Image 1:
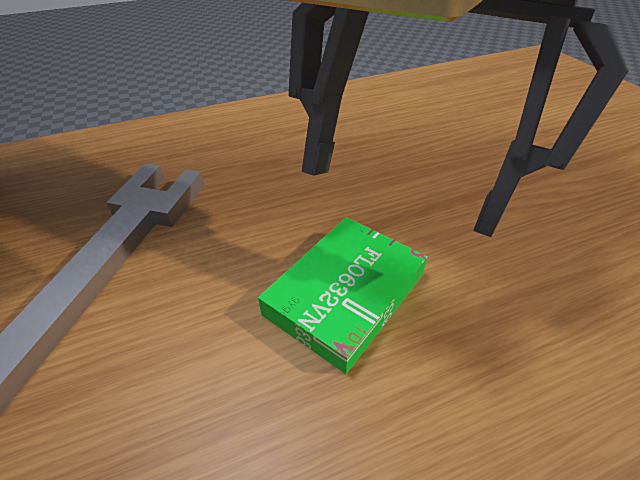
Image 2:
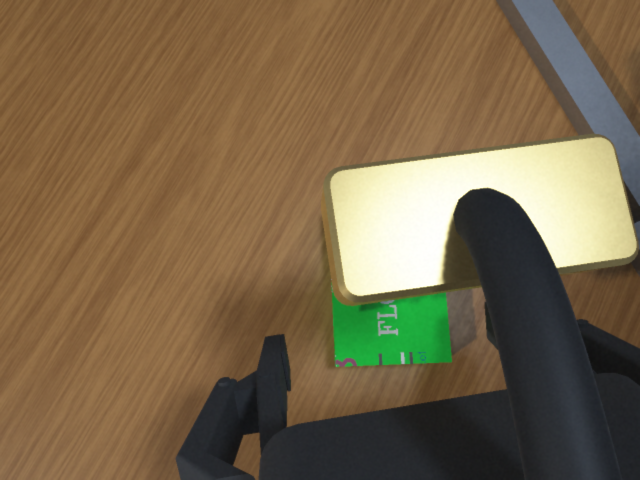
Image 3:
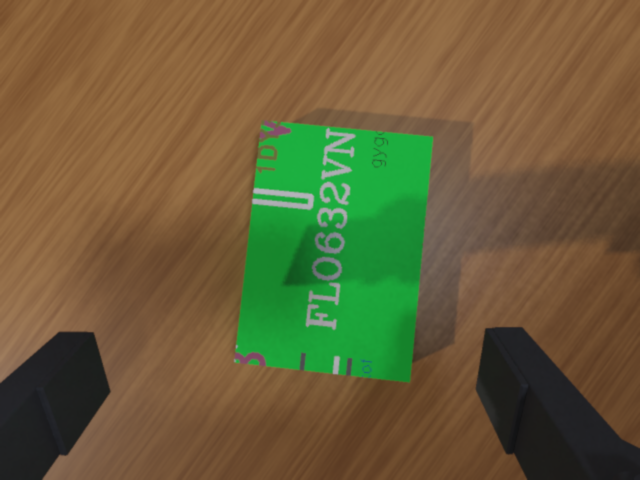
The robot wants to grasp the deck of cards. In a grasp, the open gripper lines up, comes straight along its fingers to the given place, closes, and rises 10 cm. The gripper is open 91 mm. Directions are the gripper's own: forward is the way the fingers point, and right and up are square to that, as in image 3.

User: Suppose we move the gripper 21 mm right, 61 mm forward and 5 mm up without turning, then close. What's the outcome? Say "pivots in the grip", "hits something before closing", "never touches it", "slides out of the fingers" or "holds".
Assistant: holds
